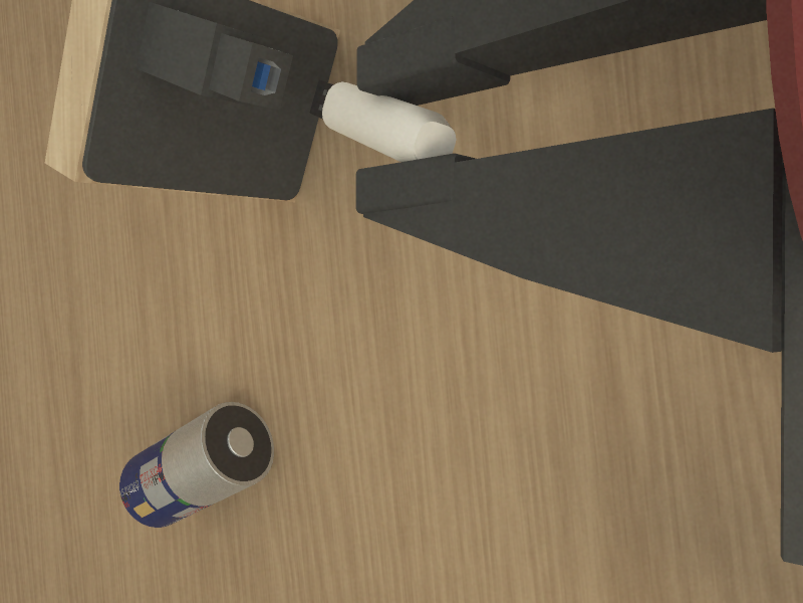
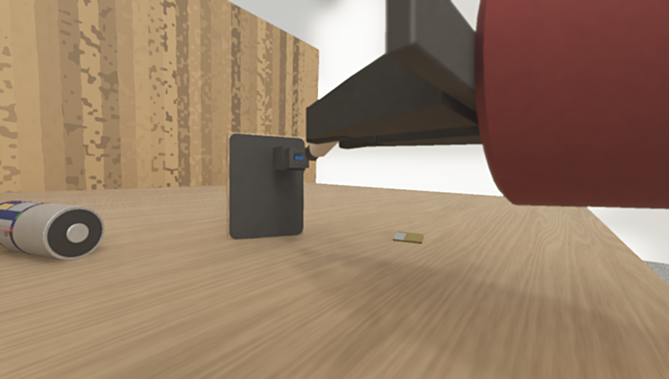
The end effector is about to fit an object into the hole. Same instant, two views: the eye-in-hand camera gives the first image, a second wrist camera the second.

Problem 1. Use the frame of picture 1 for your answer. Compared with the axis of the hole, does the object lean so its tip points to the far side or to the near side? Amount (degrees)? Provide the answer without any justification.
far side, 21 degrees
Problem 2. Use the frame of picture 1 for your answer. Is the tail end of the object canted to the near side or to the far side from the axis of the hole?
near side
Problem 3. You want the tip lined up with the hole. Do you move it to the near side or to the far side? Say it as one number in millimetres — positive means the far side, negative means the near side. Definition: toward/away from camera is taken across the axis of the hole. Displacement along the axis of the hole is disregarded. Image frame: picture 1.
1
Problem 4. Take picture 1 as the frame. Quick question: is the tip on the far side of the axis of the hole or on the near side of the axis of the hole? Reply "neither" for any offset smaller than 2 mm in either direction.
neither
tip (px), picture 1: (327, 100)
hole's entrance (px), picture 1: (266, 78)
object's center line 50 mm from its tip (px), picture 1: (430, 142)
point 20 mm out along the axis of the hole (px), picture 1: (318, 96)
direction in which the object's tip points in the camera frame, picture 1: [-0.46, -0.37, 0.81]
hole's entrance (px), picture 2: (299, 158)
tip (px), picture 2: (311, 155)
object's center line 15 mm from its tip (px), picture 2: (319, 145)
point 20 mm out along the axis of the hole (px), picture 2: (308, 157)
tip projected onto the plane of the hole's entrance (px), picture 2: (299, 156)
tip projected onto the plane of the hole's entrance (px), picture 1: (263, 77)
